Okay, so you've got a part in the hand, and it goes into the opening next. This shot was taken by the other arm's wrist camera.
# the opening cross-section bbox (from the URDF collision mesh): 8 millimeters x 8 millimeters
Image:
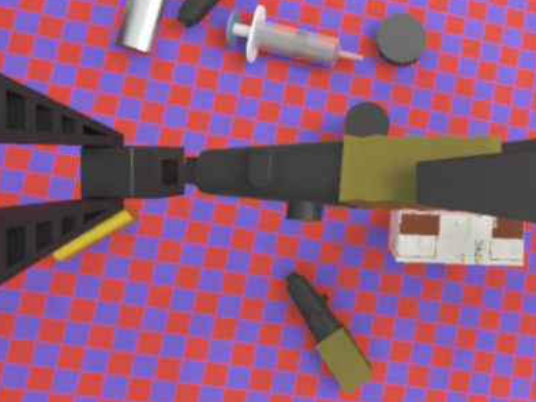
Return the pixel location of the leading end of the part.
(192,172)
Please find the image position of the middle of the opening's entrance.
(170,171)
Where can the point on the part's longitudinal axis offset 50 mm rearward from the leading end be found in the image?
(363,174)
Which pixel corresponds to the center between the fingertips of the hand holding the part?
(422,174)
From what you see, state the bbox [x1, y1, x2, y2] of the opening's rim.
[162, 159, 177, 184]
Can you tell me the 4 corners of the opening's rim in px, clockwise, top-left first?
(162,159), (177,159), (177,183), (162,184)
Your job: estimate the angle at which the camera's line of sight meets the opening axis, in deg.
58 degrees
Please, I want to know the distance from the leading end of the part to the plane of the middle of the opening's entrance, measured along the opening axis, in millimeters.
17.1 mm
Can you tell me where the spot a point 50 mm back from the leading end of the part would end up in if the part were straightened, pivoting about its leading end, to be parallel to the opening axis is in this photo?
(368,172)
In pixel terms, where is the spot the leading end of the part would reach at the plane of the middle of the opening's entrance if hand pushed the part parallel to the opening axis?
(134,172)
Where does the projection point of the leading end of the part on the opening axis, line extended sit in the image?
(222,171)
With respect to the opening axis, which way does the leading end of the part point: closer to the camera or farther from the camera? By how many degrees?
Farther, 5 degrees
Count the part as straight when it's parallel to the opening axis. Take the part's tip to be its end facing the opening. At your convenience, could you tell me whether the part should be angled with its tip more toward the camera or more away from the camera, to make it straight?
Toward
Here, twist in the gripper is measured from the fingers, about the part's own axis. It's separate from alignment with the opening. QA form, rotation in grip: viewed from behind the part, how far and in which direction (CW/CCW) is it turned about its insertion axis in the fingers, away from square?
17° CW
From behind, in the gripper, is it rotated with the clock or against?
with
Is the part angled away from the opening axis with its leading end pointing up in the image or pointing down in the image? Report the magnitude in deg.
Up, 1 degree
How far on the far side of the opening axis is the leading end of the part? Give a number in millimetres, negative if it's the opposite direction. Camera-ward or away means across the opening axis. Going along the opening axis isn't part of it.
-16.7
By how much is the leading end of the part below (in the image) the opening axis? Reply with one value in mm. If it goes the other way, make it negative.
+0.2
